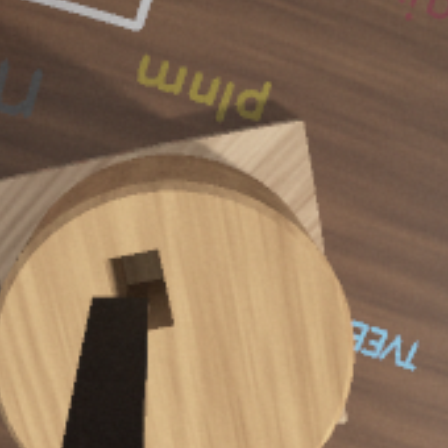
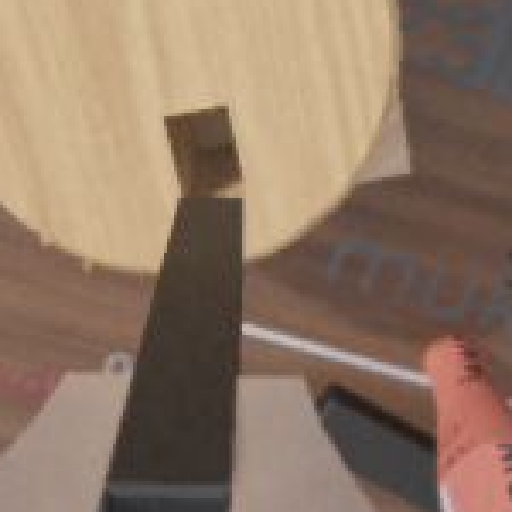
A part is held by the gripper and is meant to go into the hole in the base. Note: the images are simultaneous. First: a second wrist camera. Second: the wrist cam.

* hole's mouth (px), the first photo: (139,293)
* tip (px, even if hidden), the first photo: (120,336)
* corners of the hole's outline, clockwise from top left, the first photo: (103,259), (158,248), (174,325), (121,335)
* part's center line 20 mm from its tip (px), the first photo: (114,388)
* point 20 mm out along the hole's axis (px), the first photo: (137,324)
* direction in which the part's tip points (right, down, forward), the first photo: [0.00, -0.46, 0.89]
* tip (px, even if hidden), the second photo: (212,244)
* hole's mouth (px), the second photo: (205,157)
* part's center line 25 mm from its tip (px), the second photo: (203,307)
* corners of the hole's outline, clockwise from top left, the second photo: (162,117), (227,104), (247,196), (185,208)
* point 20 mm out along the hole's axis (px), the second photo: (199,193)
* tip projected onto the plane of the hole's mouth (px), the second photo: (220,173)
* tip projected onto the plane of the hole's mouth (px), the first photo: (127,279)
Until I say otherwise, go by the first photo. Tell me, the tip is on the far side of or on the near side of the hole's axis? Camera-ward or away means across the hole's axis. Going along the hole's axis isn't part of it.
near side
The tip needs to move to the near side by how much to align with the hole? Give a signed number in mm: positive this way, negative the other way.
-3
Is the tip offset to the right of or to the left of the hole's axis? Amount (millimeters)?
3 mm left
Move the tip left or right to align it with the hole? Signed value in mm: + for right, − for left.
+3
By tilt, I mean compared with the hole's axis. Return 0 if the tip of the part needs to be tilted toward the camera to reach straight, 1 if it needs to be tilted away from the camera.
1
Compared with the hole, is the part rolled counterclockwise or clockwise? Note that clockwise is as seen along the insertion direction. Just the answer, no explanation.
clockwise
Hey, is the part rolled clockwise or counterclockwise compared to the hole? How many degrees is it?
13° clockwise
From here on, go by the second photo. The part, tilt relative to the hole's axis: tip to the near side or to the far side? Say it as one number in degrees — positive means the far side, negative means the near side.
+3
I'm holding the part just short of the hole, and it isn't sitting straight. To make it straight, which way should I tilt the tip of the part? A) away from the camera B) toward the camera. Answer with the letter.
B
